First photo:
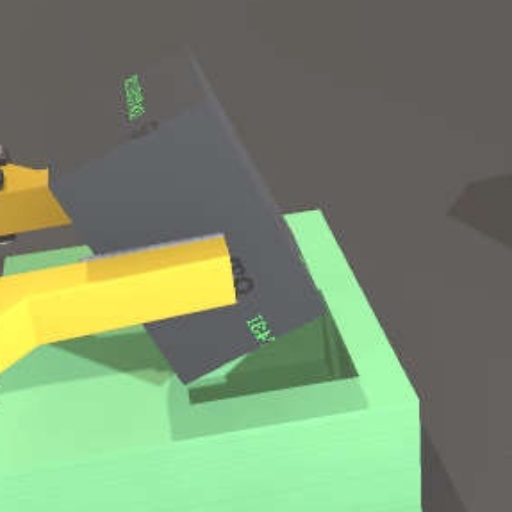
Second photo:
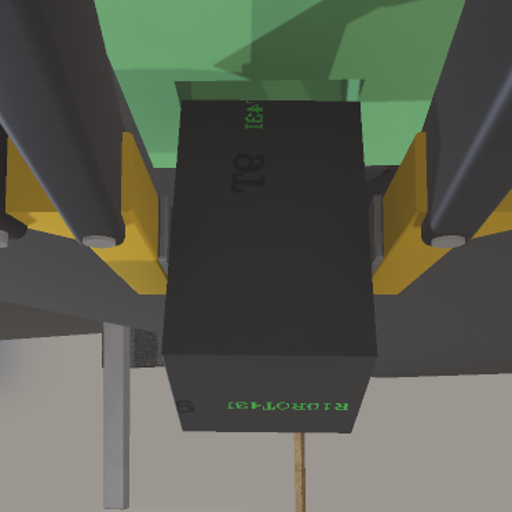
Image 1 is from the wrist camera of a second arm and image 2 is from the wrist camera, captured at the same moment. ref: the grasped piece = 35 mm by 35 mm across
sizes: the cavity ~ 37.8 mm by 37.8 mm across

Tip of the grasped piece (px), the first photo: [242, 305]
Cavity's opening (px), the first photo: [260, 341]
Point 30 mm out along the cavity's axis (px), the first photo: [249, 230]
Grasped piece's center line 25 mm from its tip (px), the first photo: [192, 224]
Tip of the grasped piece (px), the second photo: [269, 162]
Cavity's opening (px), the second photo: [268, 120]
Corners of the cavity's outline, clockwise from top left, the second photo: [174, 81], [364, 79], [342, 151], [191, 153]
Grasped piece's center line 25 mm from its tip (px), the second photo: [268, 257]
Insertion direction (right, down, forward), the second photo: [-0.01, -1.00, 0.07]
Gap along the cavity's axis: 0.0107 m
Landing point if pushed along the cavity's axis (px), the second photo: [268, 114]
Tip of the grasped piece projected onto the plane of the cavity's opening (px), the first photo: [246, 343]

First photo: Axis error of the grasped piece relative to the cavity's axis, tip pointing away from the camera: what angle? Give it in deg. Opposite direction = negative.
4

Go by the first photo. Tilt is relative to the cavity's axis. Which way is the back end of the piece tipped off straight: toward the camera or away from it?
The back end is tipped toward the camera.

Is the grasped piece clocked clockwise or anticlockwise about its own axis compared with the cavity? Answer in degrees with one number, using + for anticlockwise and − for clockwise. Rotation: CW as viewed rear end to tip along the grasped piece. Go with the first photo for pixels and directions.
0

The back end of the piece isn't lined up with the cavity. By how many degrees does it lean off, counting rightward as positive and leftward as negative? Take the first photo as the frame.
-21°

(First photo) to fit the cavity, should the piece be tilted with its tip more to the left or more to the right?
left

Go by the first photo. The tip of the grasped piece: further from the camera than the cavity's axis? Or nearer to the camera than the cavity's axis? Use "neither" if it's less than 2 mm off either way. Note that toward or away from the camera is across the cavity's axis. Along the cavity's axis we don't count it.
neither

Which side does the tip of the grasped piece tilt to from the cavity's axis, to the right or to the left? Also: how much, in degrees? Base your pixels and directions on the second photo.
1° right
